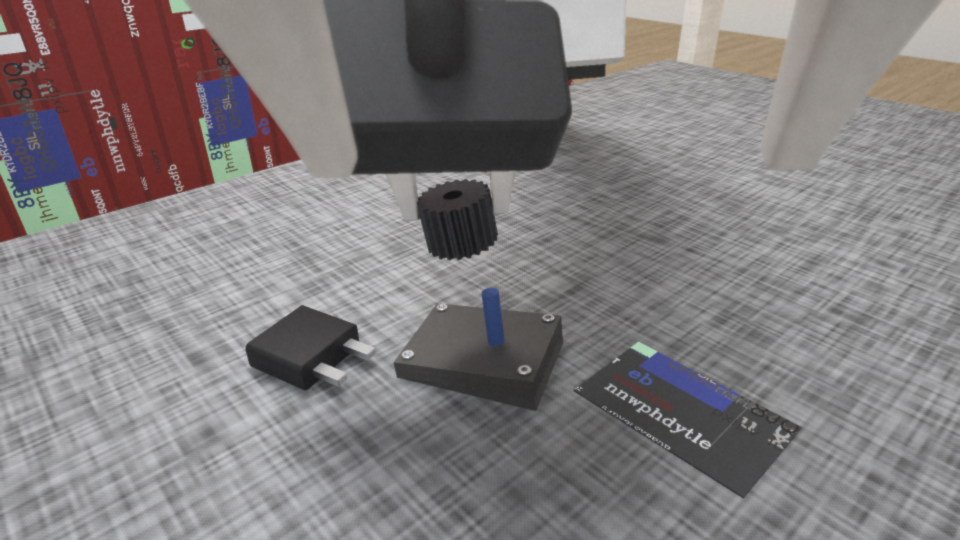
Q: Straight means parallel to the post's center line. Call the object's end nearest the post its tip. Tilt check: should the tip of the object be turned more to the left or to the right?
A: left
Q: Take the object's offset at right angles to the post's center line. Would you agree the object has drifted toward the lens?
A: Yes
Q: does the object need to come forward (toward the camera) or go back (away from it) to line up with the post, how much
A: back, 2 mm
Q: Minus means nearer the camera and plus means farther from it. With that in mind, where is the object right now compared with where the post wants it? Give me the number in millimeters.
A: -2 mm
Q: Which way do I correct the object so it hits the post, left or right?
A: right
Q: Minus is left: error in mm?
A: -9 mm
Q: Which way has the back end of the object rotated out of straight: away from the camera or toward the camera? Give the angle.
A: Toward the camera, 3°
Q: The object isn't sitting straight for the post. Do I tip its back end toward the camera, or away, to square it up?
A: Away
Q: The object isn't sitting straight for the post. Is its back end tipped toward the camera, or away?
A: Toward
